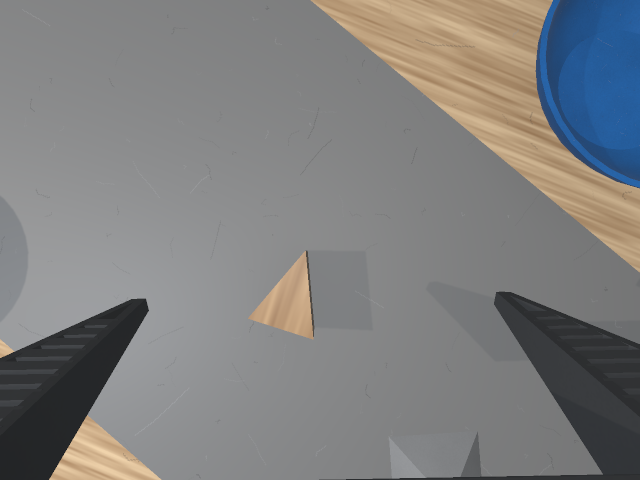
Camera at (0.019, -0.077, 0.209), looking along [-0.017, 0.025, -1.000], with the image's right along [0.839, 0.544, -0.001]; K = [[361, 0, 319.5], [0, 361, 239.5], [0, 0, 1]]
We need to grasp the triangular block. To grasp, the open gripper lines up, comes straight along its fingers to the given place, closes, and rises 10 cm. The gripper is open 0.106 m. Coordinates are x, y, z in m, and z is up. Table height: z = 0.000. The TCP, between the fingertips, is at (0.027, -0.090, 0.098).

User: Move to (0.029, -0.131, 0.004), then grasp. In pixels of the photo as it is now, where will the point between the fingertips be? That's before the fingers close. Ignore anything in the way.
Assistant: (282, 341)

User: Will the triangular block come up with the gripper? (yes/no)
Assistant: no
